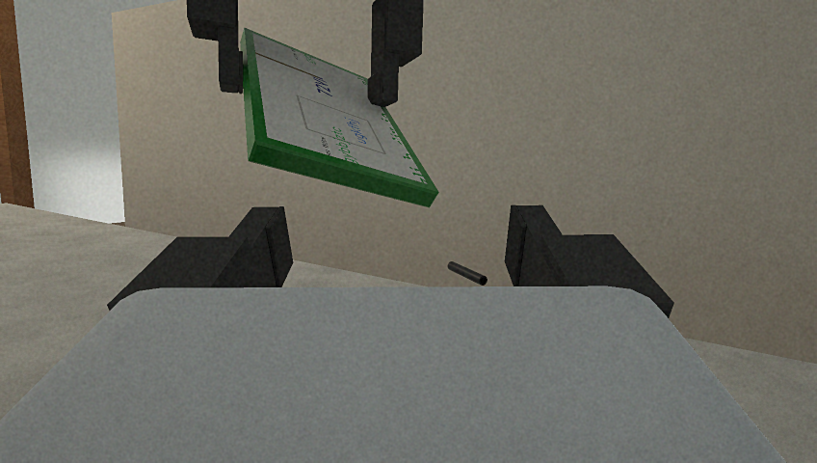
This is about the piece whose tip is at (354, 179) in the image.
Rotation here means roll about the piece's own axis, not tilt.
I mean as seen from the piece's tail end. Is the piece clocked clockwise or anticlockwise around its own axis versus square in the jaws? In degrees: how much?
anticlockwise, 15 degrees
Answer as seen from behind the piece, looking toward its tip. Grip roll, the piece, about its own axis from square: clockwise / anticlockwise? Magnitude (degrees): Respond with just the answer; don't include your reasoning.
anticlockwise, 15 degrees
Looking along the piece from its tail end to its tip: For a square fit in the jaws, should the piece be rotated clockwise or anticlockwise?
clockwise
